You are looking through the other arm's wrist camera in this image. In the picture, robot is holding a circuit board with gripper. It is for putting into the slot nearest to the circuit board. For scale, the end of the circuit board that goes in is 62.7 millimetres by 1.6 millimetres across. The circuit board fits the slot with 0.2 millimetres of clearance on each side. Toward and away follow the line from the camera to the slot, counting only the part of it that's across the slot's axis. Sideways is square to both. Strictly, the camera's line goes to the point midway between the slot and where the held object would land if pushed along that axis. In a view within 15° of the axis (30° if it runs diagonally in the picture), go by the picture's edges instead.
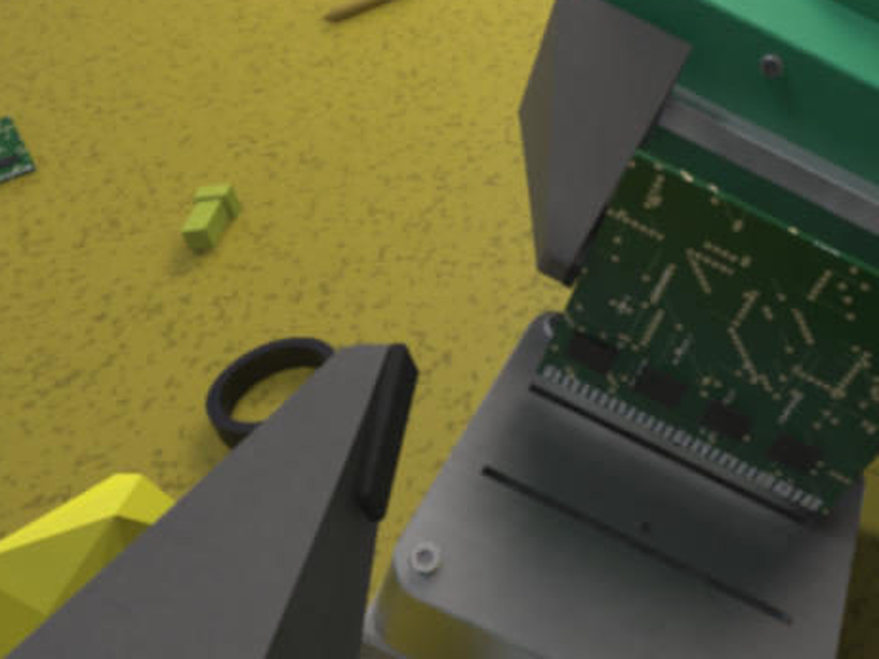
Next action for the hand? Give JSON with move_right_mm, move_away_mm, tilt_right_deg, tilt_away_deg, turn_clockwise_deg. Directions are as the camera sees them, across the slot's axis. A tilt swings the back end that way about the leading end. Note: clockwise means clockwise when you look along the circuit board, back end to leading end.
{"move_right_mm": 0.0, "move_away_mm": 0.0, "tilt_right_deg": 0, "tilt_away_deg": 0, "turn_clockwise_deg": 0}
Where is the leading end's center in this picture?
[681, 441]
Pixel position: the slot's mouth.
[671, 456]
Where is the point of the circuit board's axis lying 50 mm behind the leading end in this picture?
[785, 283]
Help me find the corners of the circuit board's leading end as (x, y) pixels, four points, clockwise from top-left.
[543, 370], [819, 506], [818, 513], [540, 376]
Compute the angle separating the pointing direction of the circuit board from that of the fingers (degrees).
90.0 degrees
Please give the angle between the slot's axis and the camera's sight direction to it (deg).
36.0 degrees
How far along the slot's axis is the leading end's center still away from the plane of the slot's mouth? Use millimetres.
5.7 mm
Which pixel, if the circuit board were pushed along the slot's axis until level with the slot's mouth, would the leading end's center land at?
[671, 456]
